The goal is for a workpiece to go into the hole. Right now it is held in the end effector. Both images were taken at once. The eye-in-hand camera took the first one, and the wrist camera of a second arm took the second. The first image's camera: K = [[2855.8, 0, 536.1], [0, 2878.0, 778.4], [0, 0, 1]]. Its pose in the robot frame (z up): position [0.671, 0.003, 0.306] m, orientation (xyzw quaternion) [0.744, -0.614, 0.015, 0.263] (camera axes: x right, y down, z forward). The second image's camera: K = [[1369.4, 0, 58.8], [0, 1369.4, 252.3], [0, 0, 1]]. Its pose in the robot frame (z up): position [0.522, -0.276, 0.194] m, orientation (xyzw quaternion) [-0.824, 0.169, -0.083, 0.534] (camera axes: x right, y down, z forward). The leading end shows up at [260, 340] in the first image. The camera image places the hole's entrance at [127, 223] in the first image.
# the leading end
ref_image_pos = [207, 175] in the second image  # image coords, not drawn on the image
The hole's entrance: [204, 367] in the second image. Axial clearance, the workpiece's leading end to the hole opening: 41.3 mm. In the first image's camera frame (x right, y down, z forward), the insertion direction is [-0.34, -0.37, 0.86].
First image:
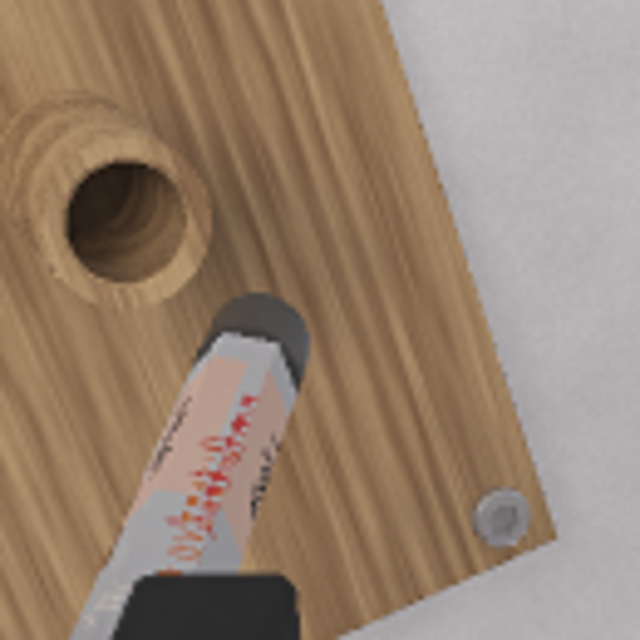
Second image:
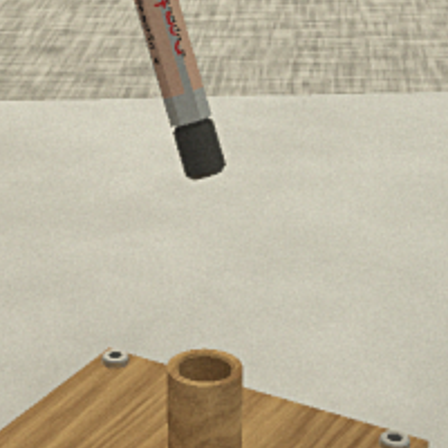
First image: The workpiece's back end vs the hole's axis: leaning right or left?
left
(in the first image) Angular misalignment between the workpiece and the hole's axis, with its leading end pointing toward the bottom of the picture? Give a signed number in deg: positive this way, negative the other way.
-2
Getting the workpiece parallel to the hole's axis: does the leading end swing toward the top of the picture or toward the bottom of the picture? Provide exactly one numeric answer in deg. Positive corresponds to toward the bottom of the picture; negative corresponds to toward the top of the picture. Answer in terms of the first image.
2
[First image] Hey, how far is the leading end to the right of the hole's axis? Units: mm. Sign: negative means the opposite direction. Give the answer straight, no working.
0.9
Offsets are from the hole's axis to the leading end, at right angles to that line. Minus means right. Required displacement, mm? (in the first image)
0.9 mm
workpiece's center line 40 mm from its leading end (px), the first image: [187, 526]
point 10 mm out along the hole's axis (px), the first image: [153, 248]
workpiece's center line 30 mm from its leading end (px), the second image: [161, 19]
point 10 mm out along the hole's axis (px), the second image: [204, 322]
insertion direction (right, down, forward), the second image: [0.04, 0.91, 0.42]
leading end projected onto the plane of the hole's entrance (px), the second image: [207, 369]
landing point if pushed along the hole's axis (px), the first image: [138, 226]
